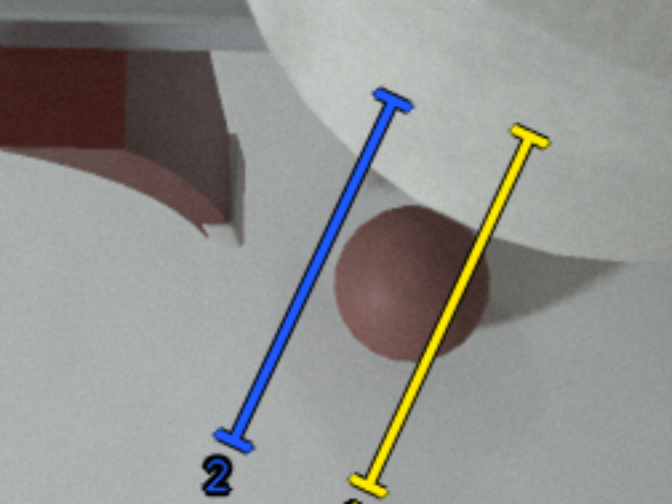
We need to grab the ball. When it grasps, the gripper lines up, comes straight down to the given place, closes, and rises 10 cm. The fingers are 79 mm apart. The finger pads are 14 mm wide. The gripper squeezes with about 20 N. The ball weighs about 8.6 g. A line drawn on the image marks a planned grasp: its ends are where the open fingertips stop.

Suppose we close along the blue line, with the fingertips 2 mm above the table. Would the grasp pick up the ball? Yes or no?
No
